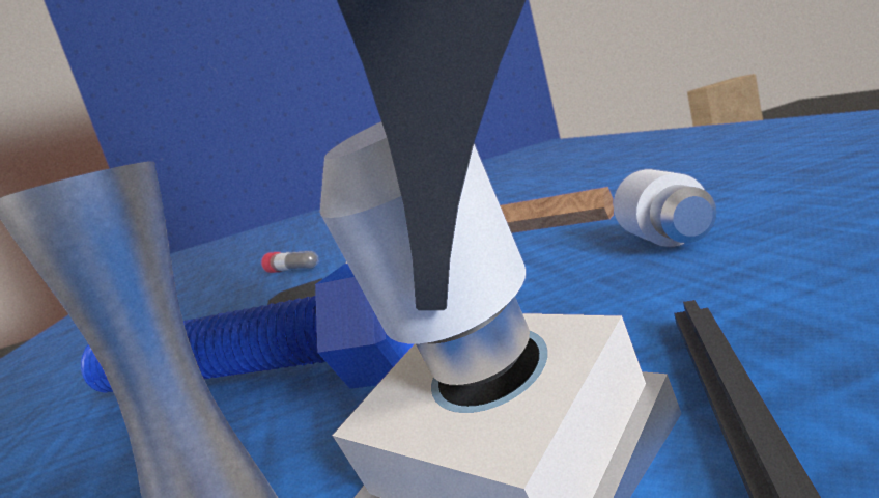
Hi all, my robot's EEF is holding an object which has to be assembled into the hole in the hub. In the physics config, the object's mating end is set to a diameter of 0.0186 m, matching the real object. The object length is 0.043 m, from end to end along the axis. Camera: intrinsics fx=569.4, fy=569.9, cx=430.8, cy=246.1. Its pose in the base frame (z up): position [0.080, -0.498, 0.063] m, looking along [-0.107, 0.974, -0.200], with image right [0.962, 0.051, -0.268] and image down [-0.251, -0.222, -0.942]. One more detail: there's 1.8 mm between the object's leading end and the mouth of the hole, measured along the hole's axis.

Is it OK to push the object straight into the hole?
Yes. It's lined up and straight, so slide it straight in.
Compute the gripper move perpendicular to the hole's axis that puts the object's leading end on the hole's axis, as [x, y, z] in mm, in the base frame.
[0.0, 0.0, 0.0]
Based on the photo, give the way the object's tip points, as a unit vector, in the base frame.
[0.14, 0.18, -0.97]
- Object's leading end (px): [484, 359]
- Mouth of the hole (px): [488, 367]
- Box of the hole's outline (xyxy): [438, 333, 539, 406]
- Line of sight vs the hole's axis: 56 degrees
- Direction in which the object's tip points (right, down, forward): [0.41, 0.84, 0.35]
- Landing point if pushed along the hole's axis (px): [487, 367]
